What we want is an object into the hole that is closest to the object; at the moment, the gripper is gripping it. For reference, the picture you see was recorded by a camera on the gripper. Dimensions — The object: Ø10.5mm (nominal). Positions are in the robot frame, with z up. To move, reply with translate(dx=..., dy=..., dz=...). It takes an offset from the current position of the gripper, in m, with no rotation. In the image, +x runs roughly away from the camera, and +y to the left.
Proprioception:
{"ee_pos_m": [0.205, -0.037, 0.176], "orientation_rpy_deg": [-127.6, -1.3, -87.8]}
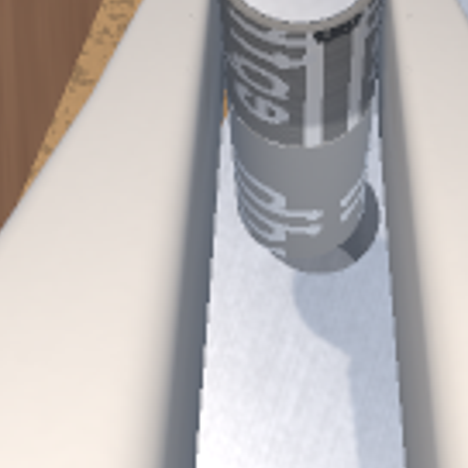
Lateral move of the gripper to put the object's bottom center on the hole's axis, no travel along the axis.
translate(dx=0.004, dy=-0.002, dz=0.000)

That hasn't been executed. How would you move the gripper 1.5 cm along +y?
translate(dx=0.000, dy=0.015, dz=0.000)
